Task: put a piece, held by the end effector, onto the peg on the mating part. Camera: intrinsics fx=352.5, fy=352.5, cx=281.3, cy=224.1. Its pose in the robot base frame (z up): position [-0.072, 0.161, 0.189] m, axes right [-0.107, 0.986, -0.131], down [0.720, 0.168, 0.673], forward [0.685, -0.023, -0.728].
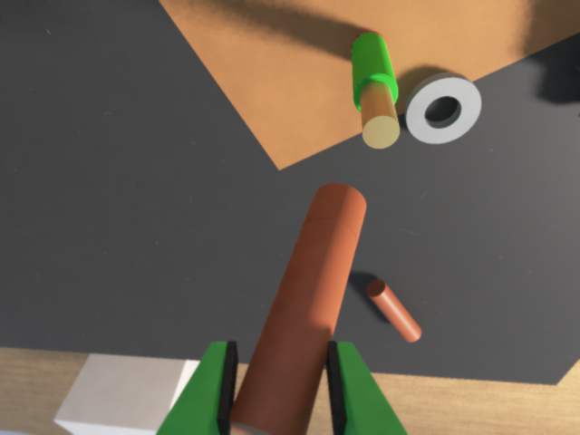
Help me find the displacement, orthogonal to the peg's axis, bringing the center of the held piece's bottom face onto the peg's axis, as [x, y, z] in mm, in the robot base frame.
[-24.0, 9.3, 0.0]
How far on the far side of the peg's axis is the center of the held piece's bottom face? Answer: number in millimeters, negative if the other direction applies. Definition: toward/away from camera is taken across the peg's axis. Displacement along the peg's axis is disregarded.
20
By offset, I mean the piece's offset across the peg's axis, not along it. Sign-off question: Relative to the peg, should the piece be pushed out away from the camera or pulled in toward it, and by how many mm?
In toward the camera, 20 mm
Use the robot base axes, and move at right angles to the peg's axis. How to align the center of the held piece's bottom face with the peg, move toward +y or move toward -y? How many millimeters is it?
9 mm +y
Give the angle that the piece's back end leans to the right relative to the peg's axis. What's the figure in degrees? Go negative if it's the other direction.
-12.2
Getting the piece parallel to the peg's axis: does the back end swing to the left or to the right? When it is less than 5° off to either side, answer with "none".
Right
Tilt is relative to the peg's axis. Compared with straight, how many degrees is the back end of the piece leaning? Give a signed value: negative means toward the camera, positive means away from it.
+3.7°
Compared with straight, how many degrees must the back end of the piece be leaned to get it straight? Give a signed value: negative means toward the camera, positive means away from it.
-3.7°
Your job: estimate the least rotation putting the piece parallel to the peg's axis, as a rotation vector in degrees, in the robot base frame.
[-11, -7, 0]
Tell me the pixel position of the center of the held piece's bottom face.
x=339, y=202
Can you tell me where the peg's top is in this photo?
x=380, y=132
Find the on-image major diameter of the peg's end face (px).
38
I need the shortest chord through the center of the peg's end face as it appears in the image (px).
32
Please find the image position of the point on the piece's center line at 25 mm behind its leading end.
x=323, y=253
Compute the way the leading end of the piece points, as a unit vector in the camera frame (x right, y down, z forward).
[0.32, -0.71, 0.62]
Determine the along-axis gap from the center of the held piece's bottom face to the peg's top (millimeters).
13
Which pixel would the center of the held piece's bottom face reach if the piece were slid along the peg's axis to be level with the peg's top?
x=340, y=182
